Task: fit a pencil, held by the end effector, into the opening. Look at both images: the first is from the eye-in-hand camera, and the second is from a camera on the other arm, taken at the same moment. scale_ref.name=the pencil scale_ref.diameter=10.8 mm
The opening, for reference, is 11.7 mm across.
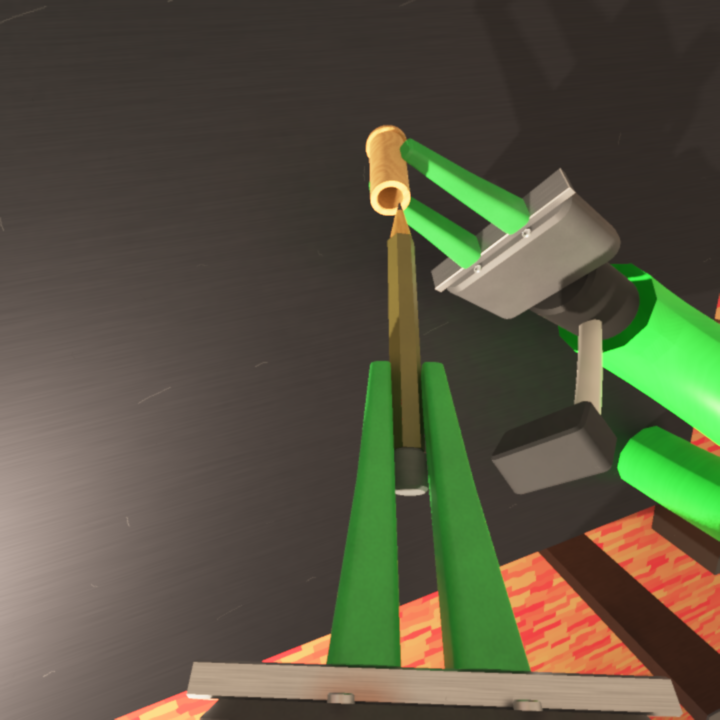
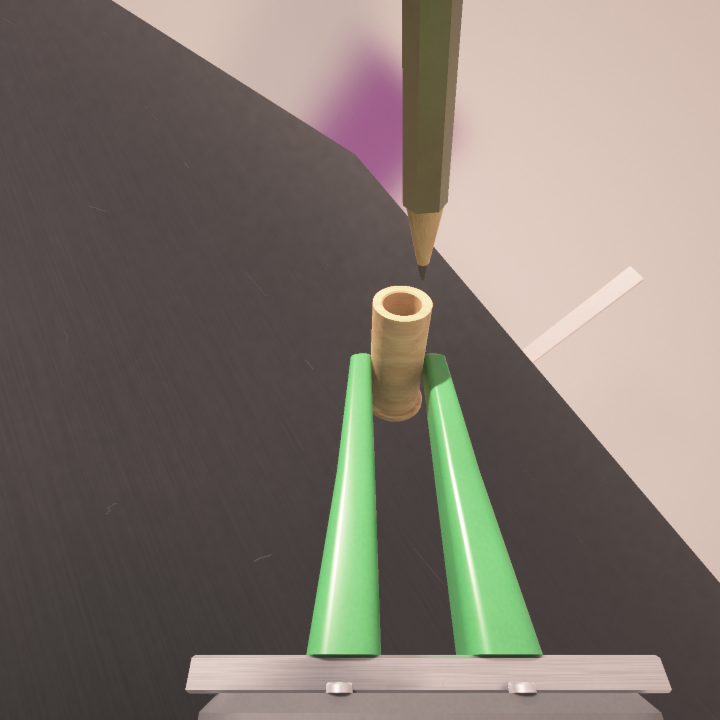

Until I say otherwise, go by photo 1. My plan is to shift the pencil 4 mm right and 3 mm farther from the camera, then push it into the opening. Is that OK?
Not yet. That move goes the wrong way. Swing the pencil's back end 2° right and 5° closer to the camera, pivoting on its leading end. Move the pencil 4 mm left and 3 mm farther from the camera. Then slide it straight in.
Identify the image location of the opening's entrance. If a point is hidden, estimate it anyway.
(390, 198)
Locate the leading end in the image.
(399, 203)
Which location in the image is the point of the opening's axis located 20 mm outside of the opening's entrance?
(392, 228)
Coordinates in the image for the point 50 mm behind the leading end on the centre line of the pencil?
(402, 297)
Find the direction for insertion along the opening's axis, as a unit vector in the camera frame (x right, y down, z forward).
[0.01, -0.82, 0.57]
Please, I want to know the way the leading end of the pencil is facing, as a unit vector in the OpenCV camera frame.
[0.03, -0.87, 0.49]
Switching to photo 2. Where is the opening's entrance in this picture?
(402, 302)
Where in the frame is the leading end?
(422, 279)
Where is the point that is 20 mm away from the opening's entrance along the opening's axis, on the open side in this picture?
(408, 240)
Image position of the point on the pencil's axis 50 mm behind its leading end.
(430, 68)
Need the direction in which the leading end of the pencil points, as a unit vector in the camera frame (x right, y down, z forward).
[0.09, 0.70, 0.71]
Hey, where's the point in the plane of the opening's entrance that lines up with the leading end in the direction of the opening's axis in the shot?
(419, 303)
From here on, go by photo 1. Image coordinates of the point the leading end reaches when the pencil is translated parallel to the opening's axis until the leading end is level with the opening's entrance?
(398, 191)
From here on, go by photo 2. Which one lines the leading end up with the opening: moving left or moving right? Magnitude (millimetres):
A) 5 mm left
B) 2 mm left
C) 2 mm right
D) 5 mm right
A
